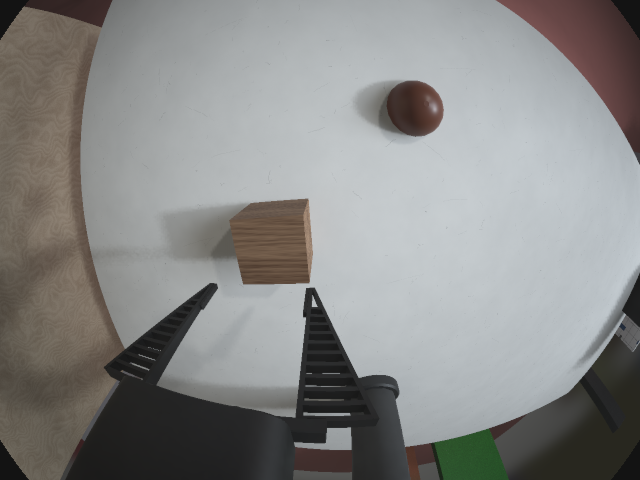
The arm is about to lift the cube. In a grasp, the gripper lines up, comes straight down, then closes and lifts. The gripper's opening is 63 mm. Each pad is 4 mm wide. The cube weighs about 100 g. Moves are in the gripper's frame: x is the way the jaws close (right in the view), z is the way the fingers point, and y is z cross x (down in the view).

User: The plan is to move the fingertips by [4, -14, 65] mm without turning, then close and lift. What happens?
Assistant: It's held firmly, and lifts cleanly.
